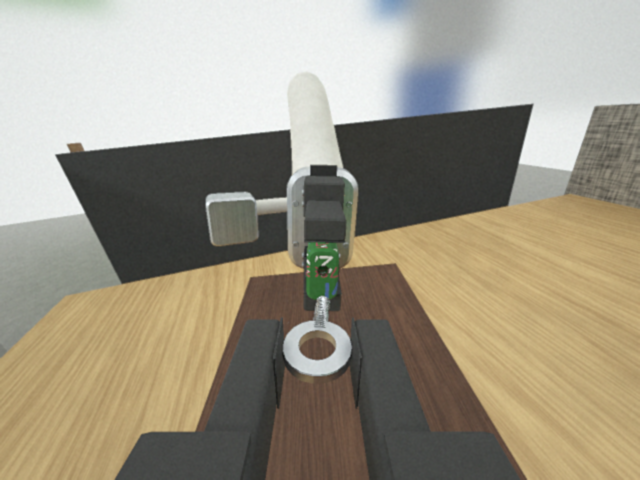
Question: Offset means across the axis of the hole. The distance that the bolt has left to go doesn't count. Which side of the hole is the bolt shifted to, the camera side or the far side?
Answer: The far side, 5.4 mm.
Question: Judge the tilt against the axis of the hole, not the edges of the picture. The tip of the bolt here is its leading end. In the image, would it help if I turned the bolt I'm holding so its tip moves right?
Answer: No
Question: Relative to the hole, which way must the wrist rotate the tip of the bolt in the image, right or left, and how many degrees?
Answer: Left, 6 degrees
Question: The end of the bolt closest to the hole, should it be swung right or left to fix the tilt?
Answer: It should be swung left.
